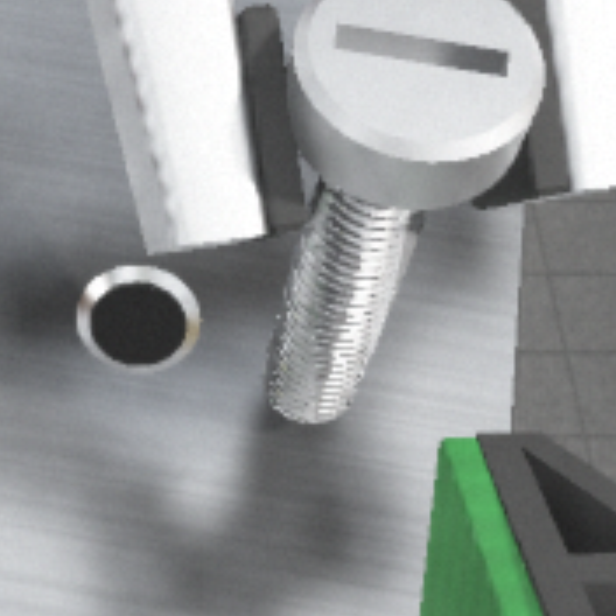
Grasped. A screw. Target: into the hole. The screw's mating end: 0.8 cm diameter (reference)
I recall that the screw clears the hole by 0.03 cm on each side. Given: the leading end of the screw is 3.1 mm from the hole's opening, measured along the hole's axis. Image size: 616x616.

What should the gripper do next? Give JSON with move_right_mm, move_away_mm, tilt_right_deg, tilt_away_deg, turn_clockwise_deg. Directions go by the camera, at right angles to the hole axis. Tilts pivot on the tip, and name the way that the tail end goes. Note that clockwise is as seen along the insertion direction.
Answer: {"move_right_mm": -15.1, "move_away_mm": 4.2, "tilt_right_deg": 0, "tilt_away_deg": 0, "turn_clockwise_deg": 0}

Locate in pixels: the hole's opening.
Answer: [138, 318]

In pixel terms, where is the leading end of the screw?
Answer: [308, 382]

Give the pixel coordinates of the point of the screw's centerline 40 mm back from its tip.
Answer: [411, 80]

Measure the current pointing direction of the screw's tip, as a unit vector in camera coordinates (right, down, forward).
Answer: [-0.04, 0.50, 0.87]

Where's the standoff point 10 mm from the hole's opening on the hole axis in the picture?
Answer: [146, 257]

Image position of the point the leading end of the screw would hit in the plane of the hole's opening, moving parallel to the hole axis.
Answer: [302, 399]

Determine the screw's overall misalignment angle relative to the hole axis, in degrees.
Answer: 0°
